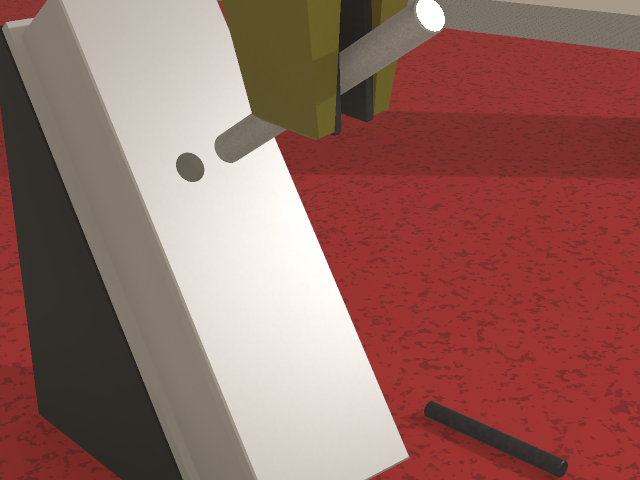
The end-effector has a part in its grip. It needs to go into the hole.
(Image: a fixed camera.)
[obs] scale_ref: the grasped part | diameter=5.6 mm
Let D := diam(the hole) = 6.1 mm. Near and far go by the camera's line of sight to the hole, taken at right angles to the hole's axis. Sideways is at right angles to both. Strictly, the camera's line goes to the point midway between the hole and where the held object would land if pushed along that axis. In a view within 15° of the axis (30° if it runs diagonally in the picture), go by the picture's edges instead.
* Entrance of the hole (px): (190, 167)
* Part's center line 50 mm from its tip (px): (392, 39)
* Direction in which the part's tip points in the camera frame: [-0.55, 0.26, 0.79]
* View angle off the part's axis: 36°
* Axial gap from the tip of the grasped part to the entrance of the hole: 16.2 mm
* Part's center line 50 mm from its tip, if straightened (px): (384, 25)
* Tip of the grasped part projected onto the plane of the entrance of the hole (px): (188, 179)
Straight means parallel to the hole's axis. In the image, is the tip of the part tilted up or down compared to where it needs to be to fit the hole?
up
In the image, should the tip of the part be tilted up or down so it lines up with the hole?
down
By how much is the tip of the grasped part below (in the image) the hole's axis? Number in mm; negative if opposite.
1.6
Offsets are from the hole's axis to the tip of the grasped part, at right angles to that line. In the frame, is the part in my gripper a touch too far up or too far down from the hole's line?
down
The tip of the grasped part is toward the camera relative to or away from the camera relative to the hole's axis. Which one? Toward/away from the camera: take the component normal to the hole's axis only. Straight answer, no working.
Toward
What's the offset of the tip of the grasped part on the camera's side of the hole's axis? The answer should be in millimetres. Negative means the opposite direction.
2.1
